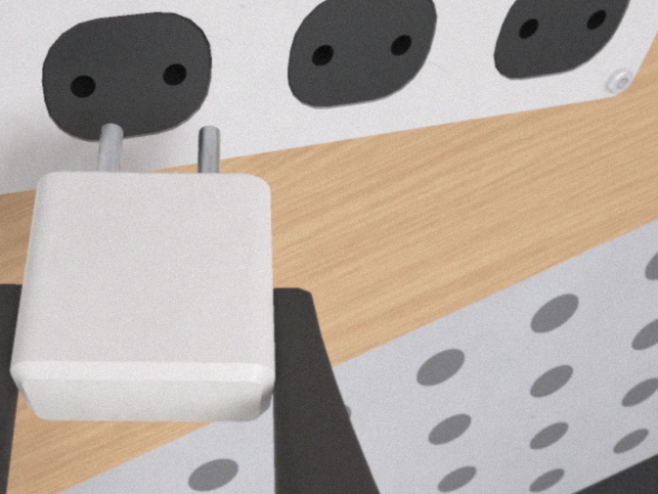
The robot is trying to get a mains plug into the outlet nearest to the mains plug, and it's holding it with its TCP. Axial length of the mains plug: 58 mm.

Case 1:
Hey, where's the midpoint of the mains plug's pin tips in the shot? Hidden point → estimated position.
[160, 130]
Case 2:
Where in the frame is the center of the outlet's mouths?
[129, 80]
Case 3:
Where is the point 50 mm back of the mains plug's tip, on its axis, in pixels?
[147, 357]
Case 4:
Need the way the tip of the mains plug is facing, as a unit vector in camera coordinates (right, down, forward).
[0.00, -0.88, 0.47]
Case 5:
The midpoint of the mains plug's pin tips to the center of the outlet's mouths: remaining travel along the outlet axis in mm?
15 mm
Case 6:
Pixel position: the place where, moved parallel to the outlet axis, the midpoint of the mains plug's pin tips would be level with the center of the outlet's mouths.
[142, 88]
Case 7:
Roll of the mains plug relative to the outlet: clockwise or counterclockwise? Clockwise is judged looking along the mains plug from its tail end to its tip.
Counterclockwise
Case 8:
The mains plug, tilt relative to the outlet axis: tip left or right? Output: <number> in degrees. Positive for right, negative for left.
20
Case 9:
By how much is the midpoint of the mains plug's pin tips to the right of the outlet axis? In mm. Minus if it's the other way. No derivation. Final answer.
2
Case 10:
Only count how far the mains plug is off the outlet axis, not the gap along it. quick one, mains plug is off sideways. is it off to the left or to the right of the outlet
to the right
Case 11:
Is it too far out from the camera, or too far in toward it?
Too far out from the camera, 3 mm.
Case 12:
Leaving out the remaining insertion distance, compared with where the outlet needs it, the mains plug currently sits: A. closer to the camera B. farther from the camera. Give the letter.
B
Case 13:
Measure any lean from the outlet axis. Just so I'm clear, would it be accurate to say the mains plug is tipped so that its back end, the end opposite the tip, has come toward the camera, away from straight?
No
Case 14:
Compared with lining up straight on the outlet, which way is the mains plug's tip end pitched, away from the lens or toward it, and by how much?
Toward the lens, 4°
